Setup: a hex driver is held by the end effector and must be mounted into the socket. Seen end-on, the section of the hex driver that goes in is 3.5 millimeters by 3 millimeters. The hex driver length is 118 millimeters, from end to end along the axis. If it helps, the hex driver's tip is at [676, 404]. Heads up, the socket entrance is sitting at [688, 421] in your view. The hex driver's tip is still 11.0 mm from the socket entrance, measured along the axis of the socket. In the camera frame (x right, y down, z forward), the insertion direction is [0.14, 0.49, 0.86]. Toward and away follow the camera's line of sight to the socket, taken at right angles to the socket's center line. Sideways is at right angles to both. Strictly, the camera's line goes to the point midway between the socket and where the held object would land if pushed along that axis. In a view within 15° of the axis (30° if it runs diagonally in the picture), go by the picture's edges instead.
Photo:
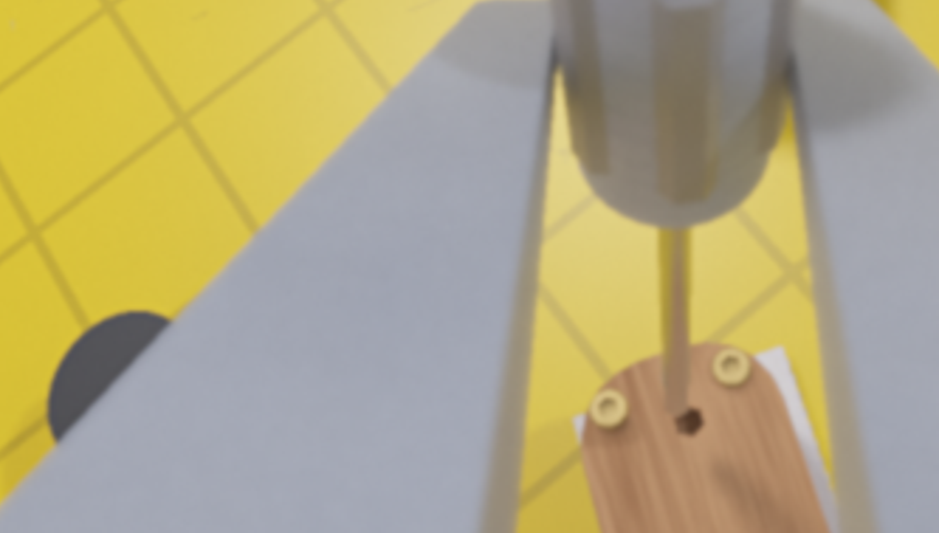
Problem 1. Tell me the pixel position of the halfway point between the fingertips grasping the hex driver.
[671, 13]
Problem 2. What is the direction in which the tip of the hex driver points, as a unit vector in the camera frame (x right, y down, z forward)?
[0.00, 0.52, 0.85]
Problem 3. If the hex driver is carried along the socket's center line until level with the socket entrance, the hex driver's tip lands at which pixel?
[688, 427]
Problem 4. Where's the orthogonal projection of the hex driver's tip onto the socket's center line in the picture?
[677, 398]
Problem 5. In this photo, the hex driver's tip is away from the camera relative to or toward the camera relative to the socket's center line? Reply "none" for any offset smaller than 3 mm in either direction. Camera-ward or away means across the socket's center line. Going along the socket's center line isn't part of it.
none
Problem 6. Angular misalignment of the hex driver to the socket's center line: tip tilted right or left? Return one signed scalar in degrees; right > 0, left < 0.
-8
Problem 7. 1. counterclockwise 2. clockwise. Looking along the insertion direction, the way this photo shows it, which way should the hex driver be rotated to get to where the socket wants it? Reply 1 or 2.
1
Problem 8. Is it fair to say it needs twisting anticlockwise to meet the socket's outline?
Yes
